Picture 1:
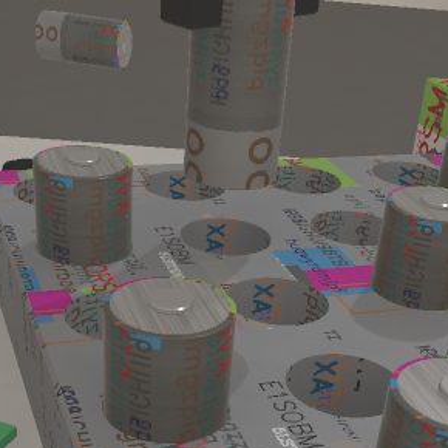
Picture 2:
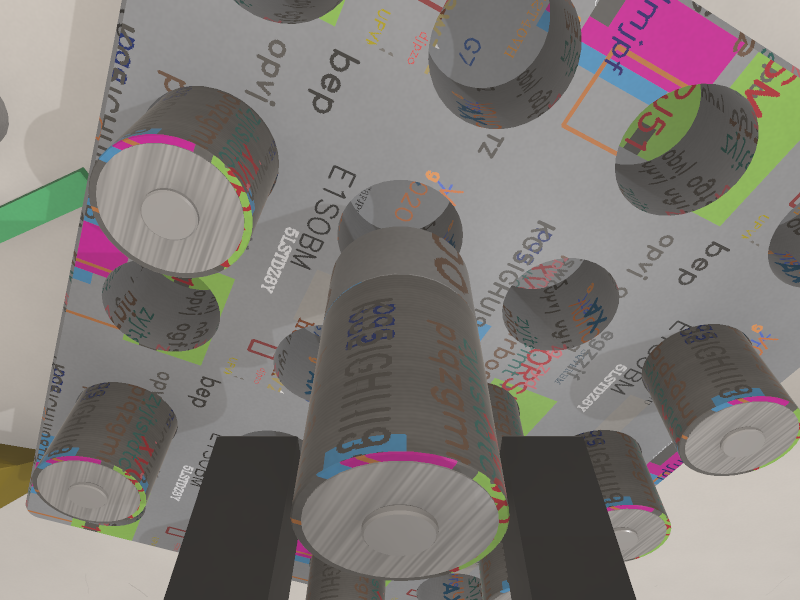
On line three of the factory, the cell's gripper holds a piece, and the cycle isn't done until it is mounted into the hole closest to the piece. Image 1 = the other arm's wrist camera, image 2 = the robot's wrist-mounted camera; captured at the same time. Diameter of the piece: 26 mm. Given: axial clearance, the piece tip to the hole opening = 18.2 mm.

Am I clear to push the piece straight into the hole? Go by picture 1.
Yes. It's lined up and straight, so guide it straight in.
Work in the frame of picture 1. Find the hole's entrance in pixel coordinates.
[225, 236]
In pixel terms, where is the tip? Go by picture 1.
[230, 174]
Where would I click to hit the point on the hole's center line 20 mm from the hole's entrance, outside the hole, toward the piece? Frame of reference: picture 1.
[230, 167]
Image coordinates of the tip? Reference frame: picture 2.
[399, 286]
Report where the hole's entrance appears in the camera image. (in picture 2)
[400, 238]
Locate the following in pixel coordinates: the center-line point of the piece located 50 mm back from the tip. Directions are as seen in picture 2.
[399, 525]
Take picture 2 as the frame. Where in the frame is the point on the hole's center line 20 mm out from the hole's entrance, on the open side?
[399, 292]
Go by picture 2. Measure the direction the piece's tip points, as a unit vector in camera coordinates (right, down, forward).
[0.00, -0.59, 0.81]
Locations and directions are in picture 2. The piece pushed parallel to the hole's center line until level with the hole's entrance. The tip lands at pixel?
[400, 237]
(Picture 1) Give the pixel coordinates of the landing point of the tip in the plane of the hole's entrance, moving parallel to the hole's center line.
[225, 236]
